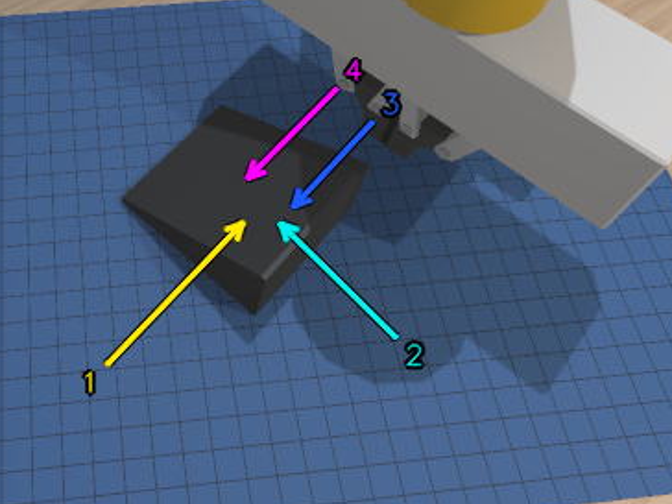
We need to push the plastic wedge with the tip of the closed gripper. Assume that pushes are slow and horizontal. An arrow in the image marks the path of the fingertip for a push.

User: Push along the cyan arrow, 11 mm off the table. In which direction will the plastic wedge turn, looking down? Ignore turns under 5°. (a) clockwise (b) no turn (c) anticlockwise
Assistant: b
